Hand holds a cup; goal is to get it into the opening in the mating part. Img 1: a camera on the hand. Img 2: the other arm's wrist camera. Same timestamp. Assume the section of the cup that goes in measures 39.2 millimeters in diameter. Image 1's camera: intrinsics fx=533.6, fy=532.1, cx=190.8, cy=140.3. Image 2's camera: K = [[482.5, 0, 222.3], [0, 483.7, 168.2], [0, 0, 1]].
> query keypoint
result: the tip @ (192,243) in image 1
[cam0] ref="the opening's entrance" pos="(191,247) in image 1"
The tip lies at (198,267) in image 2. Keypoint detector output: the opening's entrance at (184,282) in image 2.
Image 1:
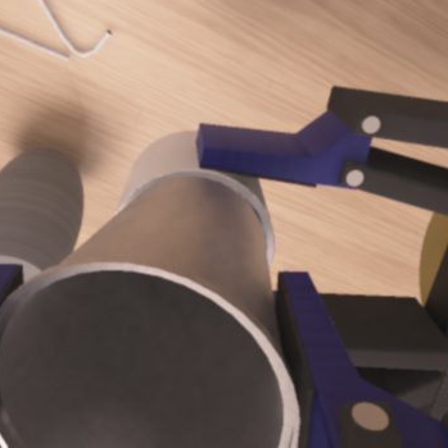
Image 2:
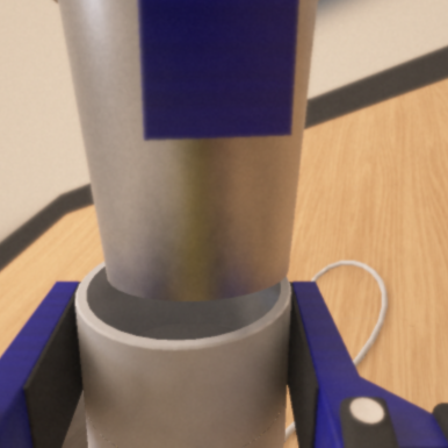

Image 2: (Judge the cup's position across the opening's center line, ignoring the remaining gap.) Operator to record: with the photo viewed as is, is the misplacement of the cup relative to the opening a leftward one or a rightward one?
Rightward
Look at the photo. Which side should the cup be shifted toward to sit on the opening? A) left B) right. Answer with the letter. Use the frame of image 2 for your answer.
A
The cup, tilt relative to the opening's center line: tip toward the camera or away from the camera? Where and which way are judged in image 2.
Toward
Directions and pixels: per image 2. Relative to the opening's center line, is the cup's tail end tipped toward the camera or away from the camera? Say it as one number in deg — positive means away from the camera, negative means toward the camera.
9
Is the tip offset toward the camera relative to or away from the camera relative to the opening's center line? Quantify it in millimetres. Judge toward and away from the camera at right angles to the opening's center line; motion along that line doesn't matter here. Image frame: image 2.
Away, 0.3 mm
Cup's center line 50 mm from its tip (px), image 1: (144,372)
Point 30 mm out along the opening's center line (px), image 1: (190,312)
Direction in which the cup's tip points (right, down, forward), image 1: [0.18, -0.29, 0.94]
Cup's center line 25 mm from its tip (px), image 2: (195,153)
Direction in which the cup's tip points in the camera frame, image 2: [0.03, 0.99, 0.10]
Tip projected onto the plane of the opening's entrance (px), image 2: (199,281)
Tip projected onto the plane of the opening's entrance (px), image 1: (192,237)
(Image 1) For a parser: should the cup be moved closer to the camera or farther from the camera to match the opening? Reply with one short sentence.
It should be moved farther from the camera.
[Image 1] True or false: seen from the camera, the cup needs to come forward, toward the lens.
False
